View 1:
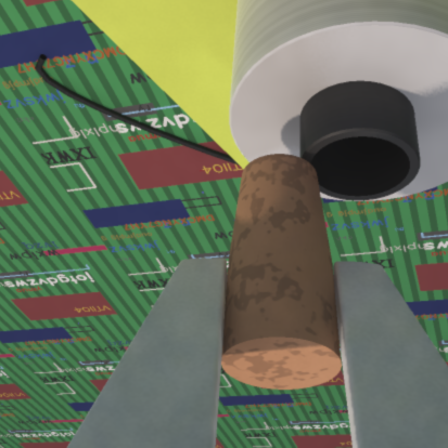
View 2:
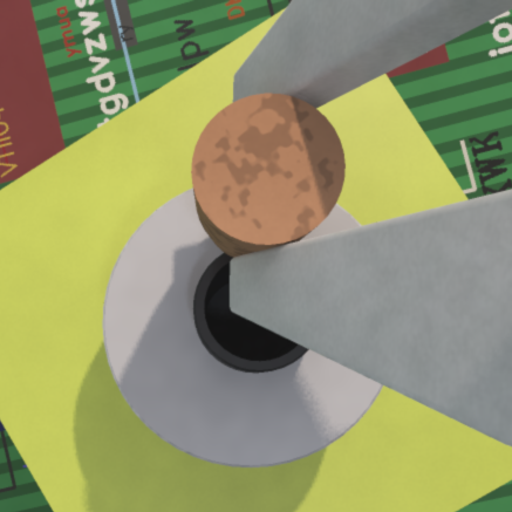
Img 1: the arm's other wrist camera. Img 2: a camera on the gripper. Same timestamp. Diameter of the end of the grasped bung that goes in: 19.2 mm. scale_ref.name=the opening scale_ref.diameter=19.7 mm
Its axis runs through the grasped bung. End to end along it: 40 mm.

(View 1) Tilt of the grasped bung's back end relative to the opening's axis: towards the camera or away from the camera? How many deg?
1° towards
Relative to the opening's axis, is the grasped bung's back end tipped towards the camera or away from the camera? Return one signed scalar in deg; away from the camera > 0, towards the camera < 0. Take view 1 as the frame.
-1
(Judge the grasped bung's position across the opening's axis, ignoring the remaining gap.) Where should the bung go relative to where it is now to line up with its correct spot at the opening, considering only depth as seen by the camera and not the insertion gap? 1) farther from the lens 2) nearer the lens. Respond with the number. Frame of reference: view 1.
2
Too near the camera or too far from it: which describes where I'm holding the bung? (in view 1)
Too far from it.
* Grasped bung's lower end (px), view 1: (279, 177)
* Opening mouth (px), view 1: (359, 167)
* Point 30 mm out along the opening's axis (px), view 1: (368, 302)
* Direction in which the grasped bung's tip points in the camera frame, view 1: [0.06, -0.75, 0.66]
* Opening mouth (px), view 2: (258, 307)
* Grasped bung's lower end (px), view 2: (248, 218)
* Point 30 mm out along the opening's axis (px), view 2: (271, 290)
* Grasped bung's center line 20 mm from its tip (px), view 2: (256, 197)
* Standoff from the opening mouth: 2 mm
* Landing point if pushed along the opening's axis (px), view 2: (248, 219)
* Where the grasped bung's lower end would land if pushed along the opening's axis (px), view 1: (279, 171)
